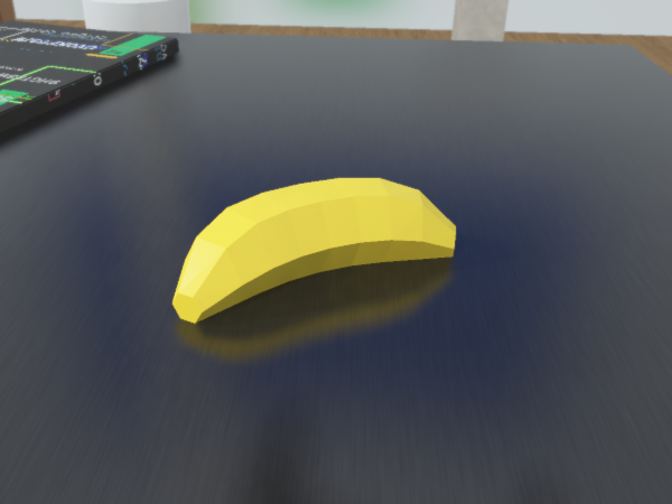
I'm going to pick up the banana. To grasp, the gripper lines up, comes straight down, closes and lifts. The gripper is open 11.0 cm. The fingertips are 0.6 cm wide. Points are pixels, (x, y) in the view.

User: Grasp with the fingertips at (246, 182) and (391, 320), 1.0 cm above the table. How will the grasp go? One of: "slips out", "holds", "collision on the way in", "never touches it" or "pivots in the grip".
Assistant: holds
